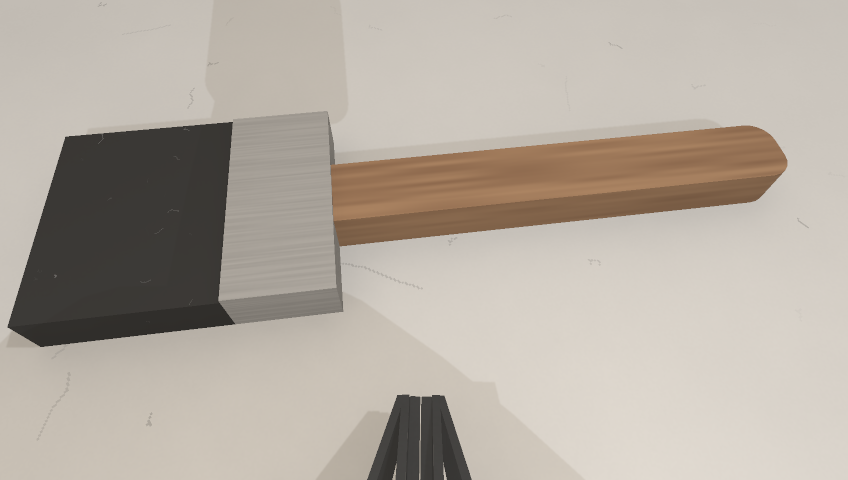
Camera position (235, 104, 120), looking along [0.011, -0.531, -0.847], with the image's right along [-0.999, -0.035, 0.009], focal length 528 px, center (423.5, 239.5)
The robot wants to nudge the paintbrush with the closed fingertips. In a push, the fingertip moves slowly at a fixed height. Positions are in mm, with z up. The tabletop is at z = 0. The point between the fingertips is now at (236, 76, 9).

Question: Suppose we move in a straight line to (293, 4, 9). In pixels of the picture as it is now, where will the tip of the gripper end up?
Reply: (228, 138)

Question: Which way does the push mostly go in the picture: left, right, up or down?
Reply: up

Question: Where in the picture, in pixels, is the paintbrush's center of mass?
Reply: (339, 204)

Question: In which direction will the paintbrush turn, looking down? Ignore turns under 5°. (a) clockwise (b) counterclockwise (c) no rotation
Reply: a
